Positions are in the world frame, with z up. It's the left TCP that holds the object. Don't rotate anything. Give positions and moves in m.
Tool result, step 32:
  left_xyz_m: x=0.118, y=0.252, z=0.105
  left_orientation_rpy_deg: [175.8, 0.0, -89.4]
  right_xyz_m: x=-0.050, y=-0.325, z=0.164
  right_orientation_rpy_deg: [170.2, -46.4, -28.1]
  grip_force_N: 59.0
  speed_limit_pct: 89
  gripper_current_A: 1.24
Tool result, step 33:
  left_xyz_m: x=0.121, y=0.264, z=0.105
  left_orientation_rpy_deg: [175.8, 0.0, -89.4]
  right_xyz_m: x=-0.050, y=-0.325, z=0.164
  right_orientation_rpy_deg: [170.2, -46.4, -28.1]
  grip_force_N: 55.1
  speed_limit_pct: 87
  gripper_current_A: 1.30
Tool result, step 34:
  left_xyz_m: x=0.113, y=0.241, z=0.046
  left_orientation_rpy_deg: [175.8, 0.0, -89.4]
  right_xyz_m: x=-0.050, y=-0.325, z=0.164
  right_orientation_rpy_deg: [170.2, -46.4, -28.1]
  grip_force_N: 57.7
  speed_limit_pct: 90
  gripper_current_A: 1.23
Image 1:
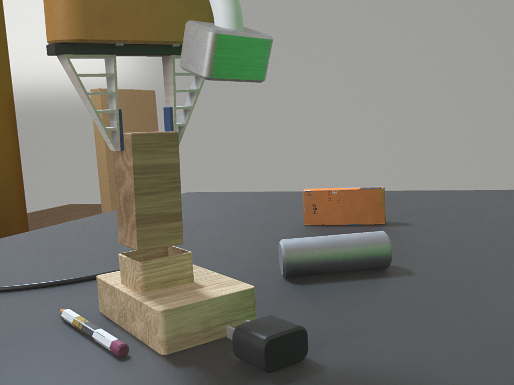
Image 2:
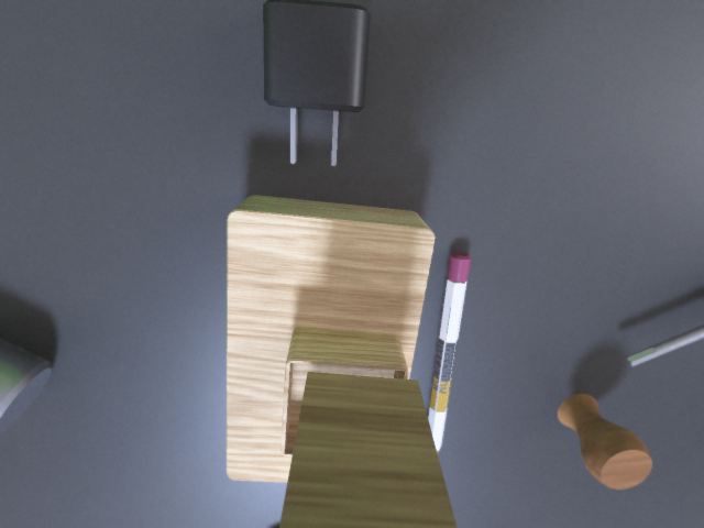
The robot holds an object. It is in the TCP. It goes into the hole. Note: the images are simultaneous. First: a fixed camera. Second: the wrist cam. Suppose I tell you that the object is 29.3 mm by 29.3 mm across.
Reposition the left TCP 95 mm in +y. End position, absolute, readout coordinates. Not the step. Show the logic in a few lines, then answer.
Now at x=0.113, y=0.241, z=0.046
Move by x=0.000, y=0.095, z=0.000
x: 0.113 + 0.000 = 0.113
y: 0.241 + 0.095 = 0.336
z: 0.046 + 0.000 = 0.046
Answer: x=0.113, y=0.336, z=0.046
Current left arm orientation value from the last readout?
[175.8, 0.0, -89.4]
